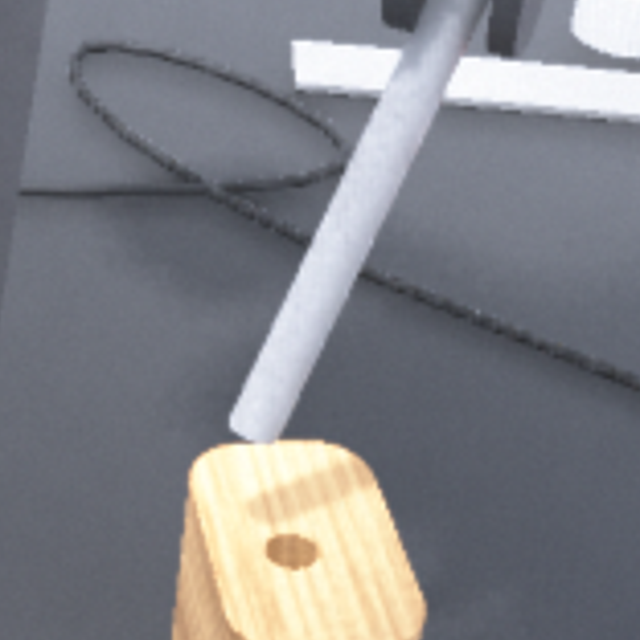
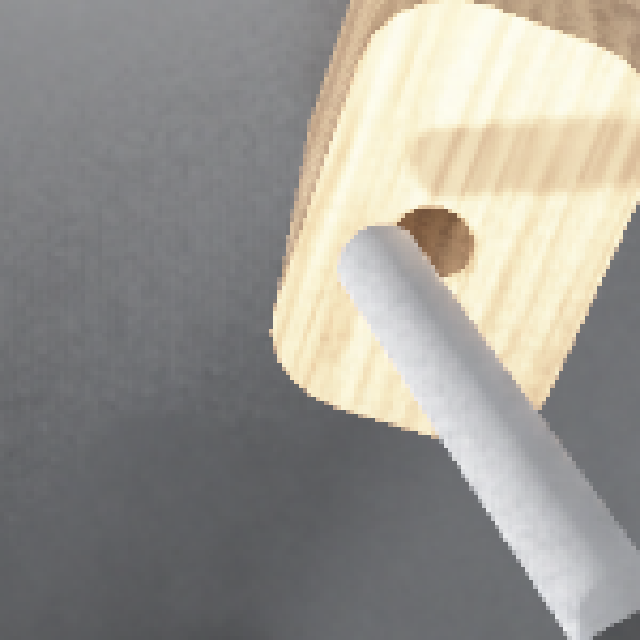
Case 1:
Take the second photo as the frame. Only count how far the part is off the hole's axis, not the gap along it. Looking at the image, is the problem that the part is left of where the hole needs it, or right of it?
It's left of it.

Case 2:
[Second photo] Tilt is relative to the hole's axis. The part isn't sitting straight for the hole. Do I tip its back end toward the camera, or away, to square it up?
Away

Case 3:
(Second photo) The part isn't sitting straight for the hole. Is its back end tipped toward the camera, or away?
Toward

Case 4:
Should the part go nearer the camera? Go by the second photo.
No

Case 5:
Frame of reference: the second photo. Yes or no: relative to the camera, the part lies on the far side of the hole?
No

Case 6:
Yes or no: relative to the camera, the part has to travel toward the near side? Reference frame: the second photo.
No

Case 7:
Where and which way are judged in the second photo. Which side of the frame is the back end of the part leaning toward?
Right

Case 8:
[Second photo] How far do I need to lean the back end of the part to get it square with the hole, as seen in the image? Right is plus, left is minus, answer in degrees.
-22°

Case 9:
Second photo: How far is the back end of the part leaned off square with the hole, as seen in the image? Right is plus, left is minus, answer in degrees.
22°
